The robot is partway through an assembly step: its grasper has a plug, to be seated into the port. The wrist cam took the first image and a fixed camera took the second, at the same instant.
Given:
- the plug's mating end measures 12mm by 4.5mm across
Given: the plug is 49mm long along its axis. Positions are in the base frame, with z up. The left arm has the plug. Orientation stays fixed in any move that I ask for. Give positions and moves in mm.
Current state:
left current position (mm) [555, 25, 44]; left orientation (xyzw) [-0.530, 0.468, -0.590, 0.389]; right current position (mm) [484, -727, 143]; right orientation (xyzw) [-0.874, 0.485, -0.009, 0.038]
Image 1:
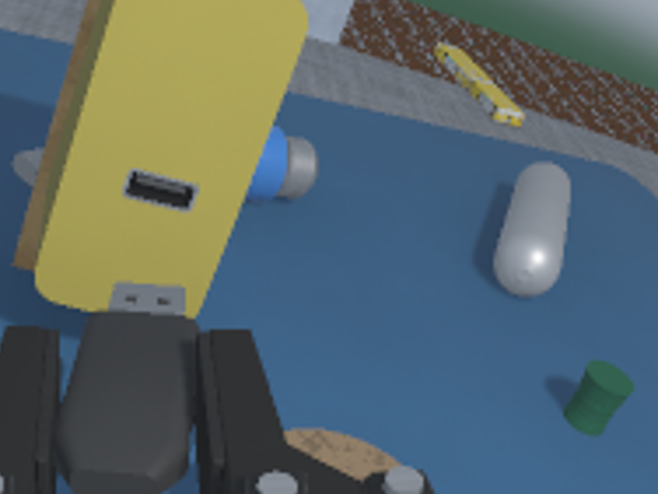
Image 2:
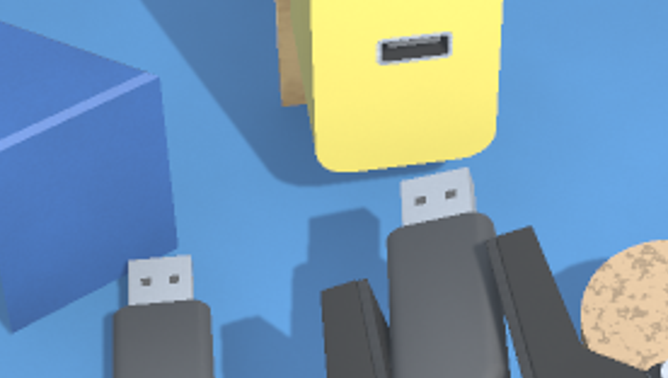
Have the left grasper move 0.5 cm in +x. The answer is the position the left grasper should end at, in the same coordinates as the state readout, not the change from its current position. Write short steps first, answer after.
Now at [555, 25, 44]
Move by [5, 0, 0]
x: 555 + 5 = 560
y: 25 + 0 = 25
z: 44 + 0 = 44
So: [560, 25, 44]
